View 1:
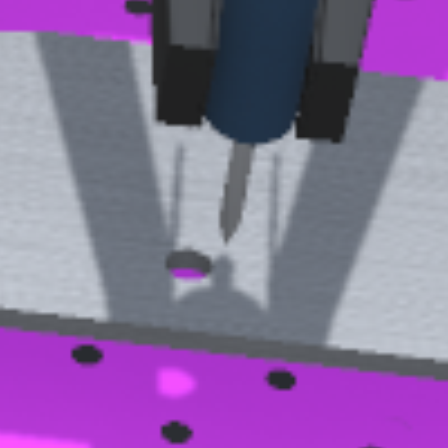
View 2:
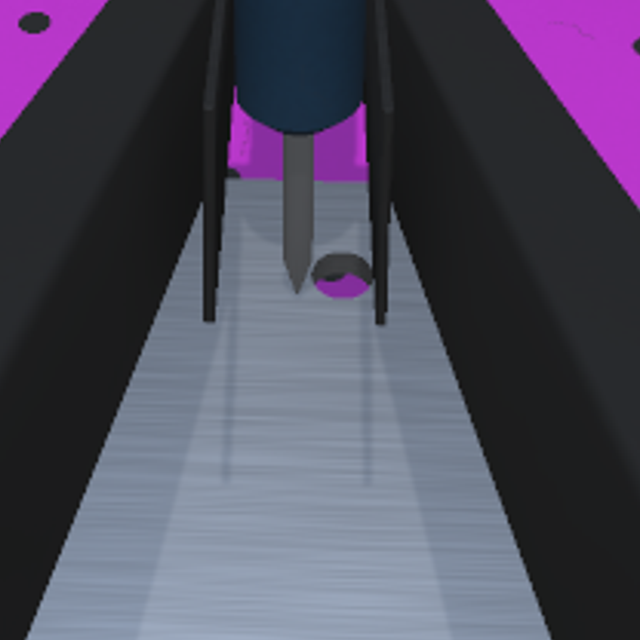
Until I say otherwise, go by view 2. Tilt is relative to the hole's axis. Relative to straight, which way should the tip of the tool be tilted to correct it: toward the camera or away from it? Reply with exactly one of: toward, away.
away
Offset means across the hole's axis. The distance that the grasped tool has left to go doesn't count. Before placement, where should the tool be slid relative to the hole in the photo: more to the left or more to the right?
It should be slid more to the right.
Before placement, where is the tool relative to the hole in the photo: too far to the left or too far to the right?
It's too far to the left.
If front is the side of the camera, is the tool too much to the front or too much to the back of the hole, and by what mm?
Too much to the front, 3 mm.
